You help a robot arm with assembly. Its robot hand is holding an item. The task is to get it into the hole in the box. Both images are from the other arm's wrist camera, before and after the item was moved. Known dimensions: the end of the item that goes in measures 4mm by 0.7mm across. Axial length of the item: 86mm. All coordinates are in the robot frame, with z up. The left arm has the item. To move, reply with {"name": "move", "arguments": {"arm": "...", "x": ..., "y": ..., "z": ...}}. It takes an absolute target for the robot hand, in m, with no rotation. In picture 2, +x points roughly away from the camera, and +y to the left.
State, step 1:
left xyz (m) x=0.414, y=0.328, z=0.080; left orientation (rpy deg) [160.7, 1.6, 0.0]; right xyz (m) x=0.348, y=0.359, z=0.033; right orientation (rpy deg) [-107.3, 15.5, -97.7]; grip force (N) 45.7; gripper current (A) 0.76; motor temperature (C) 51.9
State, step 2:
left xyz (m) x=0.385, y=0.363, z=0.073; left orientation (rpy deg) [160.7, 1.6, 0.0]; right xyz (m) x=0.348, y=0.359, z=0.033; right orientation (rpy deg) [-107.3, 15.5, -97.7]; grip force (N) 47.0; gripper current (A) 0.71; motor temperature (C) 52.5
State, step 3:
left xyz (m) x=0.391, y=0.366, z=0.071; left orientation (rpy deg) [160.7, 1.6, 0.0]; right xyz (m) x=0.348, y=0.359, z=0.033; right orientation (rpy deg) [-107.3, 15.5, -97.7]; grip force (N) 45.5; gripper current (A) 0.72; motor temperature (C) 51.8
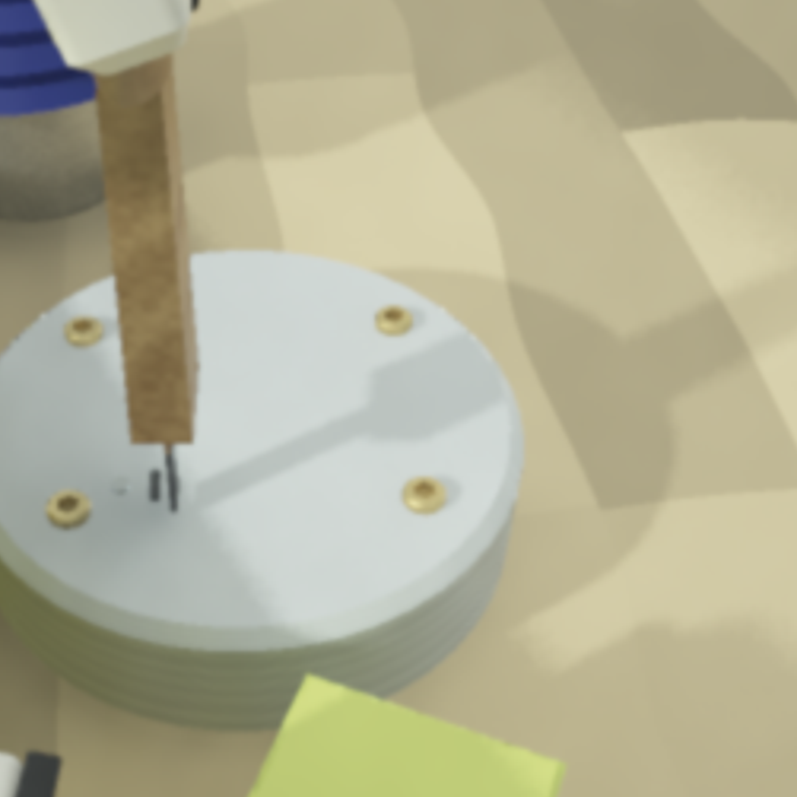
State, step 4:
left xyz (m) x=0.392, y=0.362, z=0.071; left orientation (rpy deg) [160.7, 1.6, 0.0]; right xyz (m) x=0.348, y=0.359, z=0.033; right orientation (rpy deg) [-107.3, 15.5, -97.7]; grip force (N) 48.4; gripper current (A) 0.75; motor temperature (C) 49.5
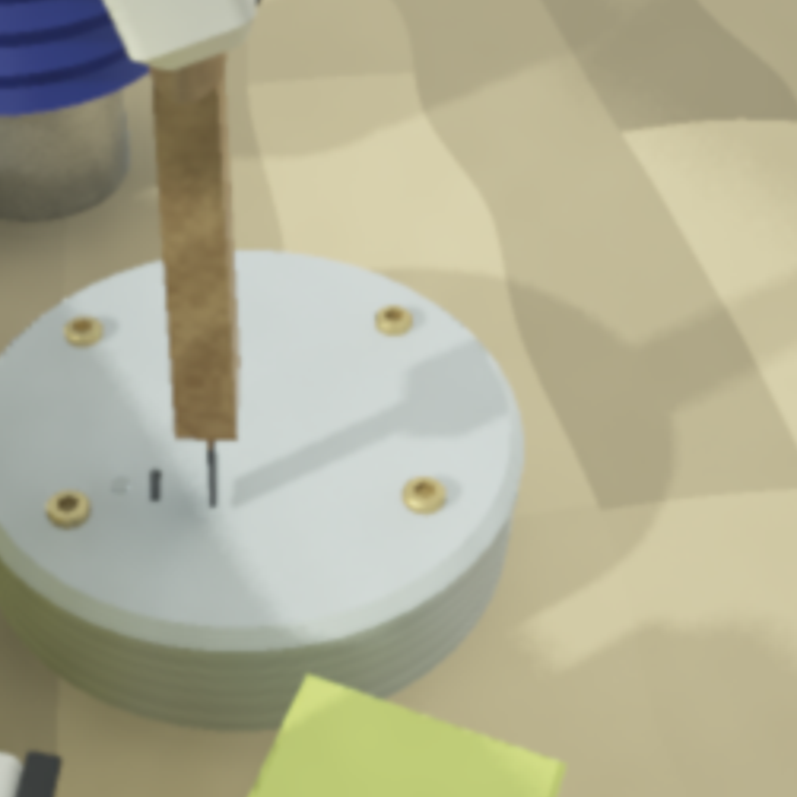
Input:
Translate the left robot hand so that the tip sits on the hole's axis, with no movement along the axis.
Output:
{"name": "move", "arguments": {"arm": "left", "x": 0.395, "y": 0.368, "z": 0.071}}
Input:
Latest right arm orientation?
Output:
[-107.3, 15.5, -97.7]
